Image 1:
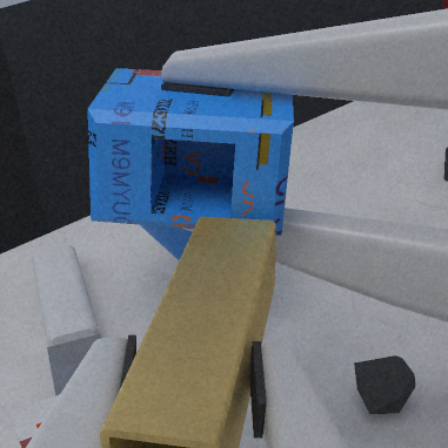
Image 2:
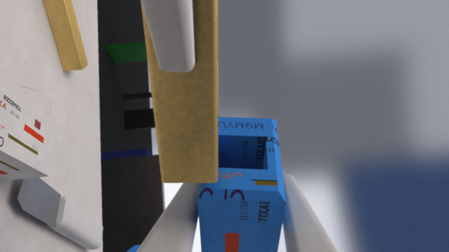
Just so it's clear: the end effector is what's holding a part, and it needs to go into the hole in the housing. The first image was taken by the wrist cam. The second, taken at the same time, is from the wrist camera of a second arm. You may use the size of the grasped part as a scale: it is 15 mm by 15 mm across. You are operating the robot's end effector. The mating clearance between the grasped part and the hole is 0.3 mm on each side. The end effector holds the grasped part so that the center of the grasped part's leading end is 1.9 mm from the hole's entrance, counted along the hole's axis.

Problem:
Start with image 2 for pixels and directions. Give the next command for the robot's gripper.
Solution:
Swing the part's tail end 6 degrees towards the camera, pivoting on its tip. Twist it 4 degrees clockwise, as seen from its tail end. Shift the part 15 mm right and 8 mm away from the camera. Then push it straight in.
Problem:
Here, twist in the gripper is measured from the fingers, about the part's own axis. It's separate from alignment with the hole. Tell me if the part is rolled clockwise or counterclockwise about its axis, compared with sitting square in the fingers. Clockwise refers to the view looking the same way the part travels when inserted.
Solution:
Counterclockwise
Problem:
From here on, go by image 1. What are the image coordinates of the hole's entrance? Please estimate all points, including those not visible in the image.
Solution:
(191, 179)
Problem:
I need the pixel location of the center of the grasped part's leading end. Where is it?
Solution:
(236, 252)
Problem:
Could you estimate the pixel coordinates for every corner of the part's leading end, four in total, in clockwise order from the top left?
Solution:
(197, 216), (276, 220), (275, 288), (200, 283)
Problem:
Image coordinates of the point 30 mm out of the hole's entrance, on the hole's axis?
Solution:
(172, 256)
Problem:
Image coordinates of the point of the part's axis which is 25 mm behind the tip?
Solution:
(213, 323)
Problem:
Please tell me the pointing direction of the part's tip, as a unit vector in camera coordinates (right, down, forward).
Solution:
[0.25, -0.46, 0.85]
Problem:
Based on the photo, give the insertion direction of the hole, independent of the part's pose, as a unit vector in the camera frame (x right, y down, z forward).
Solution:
[0.15, -0.47, 0.87]
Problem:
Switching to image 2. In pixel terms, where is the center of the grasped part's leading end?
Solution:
(191, 165)
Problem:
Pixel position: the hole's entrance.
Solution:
(241, 151)
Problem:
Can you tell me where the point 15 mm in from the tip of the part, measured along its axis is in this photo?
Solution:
(189, 119)
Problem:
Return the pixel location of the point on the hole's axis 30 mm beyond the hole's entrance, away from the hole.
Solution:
(245, 61)
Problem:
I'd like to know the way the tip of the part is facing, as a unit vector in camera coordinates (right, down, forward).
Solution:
[-0.01, 0.87, 0.50]
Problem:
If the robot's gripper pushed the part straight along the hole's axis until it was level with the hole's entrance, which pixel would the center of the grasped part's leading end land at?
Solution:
(192, 170)
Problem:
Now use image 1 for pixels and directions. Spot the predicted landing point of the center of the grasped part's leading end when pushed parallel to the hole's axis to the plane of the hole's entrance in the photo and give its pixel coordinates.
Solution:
(237, 248)
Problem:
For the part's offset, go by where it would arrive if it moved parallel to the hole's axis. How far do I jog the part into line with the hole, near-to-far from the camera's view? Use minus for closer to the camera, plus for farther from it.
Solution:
-13 mm
